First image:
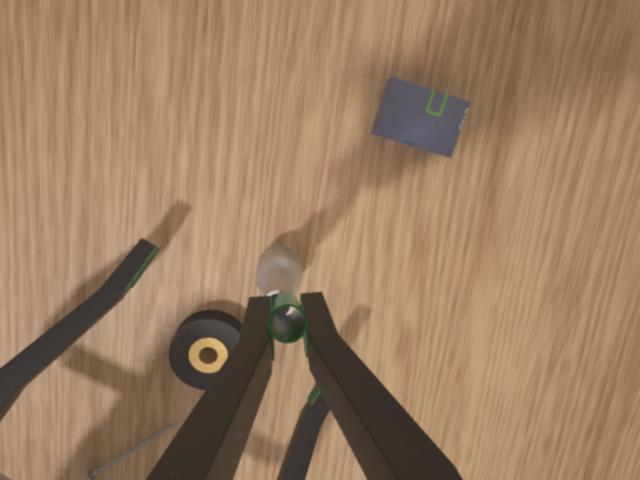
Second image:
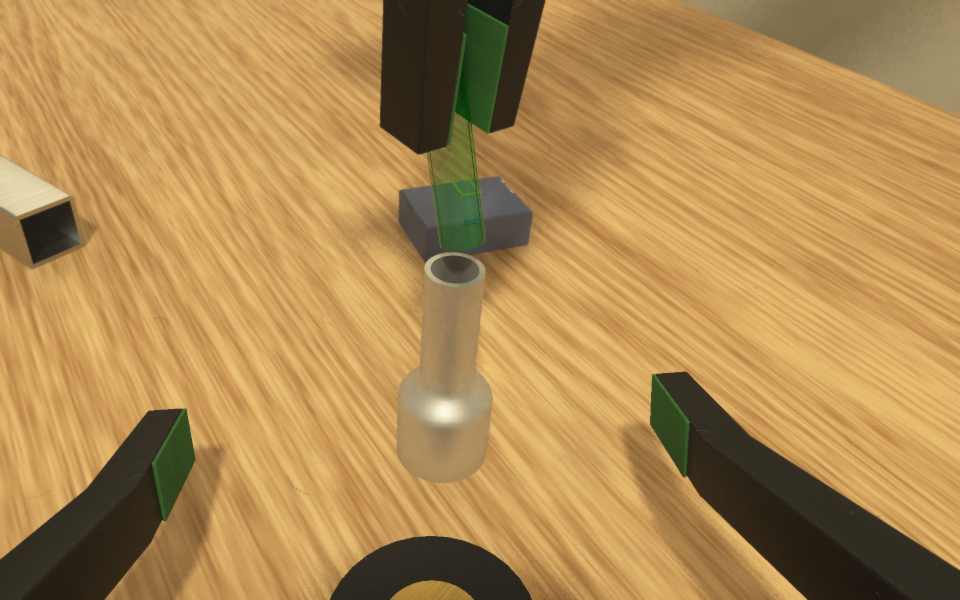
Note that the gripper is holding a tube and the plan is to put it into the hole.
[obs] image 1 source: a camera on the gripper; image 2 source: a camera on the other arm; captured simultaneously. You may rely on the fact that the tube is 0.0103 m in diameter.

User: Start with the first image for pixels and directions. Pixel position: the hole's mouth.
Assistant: (277, 305)

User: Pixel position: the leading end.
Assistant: (286, 303)

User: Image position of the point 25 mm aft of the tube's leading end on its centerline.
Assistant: (286, 308)

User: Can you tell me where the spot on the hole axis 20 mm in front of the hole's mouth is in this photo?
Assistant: (277, 324)

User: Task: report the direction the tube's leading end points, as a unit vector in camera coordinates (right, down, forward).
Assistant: [-0.07, 0.07, 0.99]

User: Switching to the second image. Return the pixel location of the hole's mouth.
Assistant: (455, 269)

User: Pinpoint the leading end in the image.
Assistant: (462, 242)

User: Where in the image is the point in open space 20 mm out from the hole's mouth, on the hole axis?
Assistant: (461, 189)

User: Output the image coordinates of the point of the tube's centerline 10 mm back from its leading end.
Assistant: (457, 199)

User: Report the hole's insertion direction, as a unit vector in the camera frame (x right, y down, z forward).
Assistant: [-0.08, 0.80, 0.60]

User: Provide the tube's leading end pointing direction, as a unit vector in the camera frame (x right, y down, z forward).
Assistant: [0.12, 0.91, 0.39]

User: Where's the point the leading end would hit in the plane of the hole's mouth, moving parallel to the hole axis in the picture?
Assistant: (461, 259)

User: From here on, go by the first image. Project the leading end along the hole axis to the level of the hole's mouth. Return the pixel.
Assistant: (286, 300)

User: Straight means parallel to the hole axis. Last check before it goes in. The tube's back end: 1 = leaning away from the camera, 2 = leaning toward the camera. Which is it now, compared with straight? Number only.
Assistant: 2

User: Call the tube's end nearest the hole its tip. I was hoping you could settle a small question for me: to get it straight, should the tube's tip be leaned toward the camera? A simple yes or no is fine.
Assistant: Yes

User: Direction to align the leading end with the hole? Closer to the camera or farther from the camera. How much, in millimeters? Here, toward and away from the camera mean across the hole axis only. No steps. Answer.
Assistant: 2 mm farther

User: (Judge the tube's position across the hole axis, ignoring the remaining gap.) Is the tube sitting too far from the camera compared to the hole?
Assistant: No
